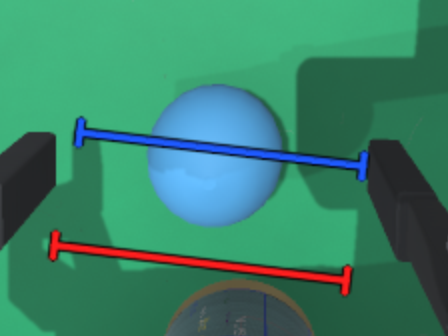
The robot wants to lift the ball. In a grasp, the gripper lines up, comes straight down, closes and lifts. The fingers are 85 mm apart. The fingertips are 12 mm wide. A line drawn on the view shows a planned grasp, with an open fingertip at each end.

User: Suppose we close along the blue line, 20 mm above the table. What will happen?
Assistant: It's held firmly, and lifts cleanly.
